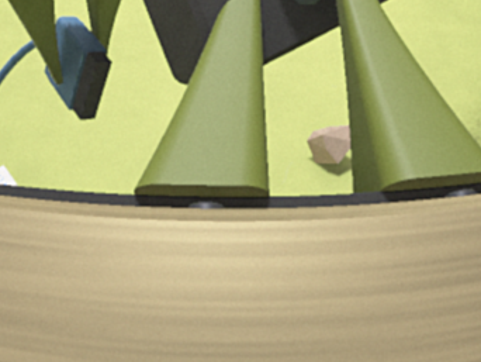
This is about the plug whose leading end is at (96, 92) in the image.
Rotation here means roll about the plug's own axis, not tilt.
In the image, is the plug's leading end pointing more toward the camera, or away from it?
Toward
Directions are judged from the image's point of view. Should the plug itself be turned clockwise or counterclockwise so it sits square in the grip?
Counterclockwise
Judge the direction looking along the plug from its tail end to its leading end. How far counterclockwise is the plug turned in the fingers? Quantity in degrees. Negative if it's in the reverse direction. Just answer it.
22.1
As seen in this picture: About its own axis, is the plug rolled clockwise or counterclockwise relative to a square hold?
Clockwise
